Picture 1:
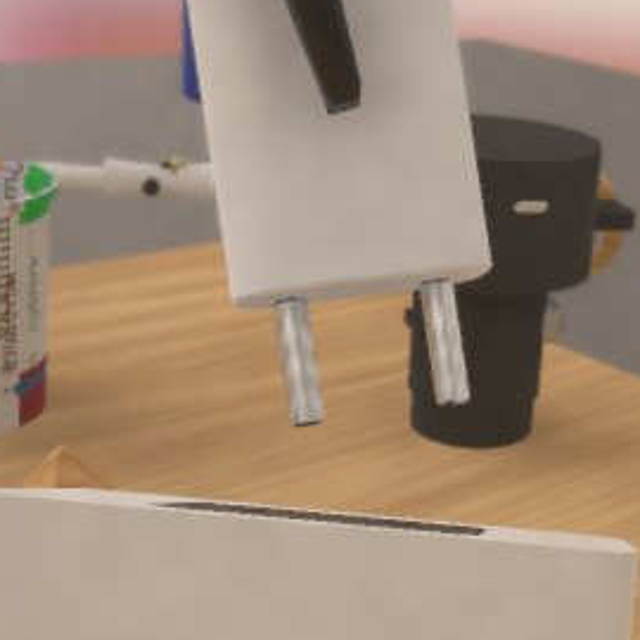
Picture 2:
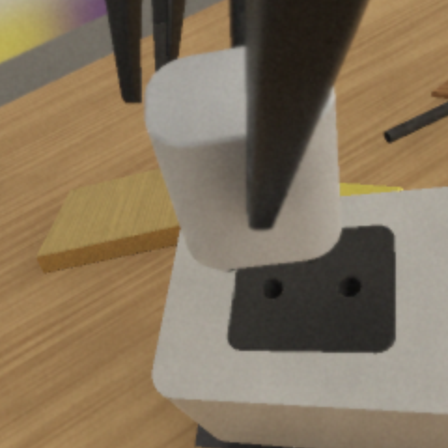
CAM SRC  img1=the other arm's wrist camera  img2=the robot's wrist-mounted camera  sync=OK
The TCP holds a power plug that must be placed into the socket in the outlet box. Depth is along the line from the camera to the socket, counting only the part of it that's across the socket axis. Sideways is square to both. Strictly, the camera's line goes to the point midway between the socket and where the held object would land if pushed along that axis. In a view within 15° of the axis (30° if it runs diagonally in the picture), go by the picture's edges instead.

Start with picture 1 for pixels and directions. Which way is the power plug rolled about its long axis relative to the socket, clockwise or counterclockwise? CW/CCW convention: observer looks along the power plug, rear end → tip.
Counterclockwise

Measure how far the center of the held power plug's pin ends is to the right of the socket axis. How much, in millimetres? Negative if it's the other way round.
5.4

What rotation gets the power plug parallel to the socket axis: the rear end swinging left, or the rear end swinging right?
Right

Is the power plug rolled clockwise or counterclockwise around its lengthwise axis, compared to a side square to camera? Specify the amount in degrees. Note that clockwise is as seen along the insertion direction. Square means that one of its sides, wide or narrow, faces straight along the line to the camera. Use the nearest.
Counterclockwise, 7°

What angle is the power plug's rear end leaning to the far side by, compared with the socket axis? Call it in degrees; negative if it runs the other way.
-2

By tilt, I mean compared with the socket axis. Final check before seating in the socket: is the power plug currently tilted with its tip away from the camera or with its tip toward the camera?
It is tilted with its tip 2° away from the camera.
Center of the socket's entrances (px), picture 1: (329, 517)
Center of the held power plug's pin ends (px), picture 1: (382, 414)
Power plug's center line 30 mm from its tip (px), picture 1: (347, 186)
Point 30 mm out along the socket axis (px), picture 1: (353, 287)
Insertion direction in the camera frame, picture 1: [-0.09, 0.99, -0.07]
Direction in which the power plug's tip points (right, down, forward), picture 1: [0.15, 0.99, -0.01]
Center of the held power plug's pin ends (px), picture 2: (268, 260)
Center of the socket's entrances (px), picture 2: (309, 287)
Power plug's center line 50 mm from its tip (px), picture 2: (240, 116)
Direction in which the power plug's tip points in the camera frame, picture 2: [0.23, 0.67, 0.70]
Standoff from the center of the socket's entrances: 13.8 mm
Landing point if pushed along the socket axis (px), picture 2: (288, 287)
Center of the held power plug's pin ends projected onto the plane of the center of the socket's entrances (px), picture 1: (371, 521)

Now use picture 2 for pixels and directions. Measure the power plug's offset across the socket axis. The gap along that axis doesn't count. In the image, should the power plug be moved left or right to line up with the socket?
Right

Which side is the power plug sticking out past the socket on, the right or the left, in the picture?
left
